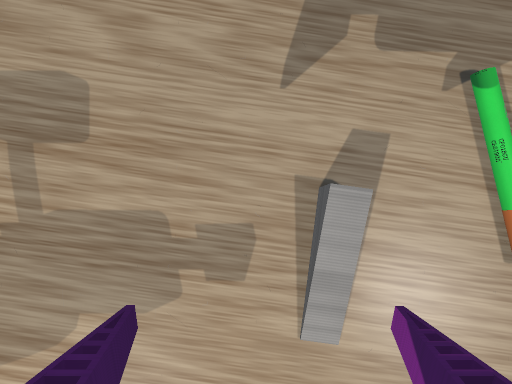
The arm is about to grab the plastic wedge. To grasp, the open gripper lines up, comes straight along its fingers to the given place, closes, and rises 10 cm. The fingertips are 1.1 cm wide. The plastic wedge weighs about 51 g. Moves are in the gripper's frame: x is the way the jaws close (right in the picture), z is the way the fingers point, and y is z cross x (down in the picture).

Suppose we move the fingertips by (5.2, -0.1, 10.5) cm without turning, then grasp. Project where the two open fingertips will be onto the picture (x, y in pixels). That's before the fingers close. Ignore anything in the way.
(262, 206) and (410, 207)

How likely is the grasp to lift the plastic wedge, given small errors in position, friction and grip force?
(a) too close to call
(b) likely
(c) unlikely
b
